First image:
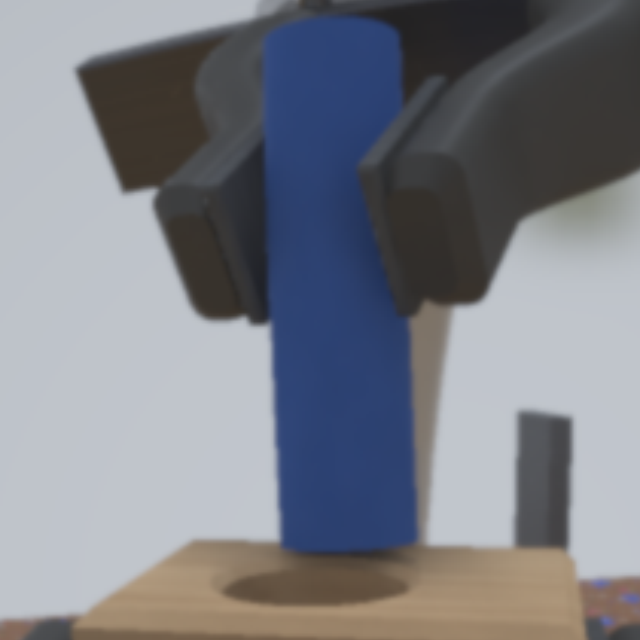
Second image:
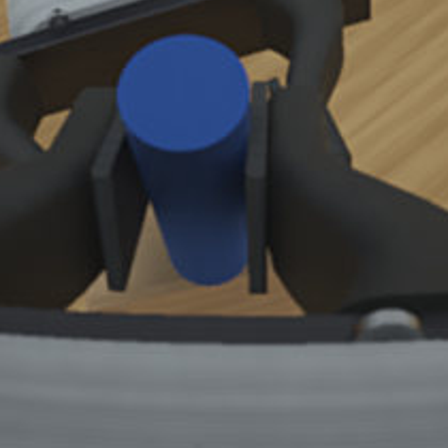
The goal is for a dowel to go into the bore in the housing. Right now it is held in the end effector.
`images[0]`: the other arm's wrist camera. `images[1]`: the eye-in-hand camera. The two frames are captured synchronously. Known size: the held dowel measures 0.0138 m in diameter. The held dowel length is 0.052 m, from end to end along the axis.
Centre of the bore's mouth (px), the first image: [315, 579]
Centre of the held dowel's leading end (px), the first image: [349, 543]
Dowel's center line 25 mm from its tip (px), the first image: [338, 292]
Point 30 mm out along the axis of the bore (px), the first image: [313, 238]
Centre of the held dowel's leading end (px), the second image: [209, 246]
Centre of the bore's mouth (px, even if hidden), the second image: [202, 186]
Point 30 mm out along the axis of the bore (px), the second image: [173, 89]
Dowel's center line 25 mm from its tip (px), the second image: [199, 189]
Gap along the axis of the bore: 0.9 mm
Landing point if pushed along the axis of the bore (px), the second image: [210, 248]
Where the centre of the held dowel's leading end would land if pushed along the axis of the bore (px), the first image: [349, 551]
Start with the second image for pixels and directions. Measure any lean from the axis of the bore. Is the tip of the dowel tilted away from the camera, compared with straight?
Yes
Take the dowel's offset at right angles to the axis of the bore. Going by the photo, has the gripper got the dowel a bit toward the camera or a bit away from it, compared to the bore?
A bit toward the camera, 11.6 mm.
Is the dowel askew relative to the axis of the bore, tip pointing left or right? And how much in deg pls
3° left
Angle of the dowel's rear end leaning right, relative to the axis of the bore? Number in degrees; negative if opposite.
+3
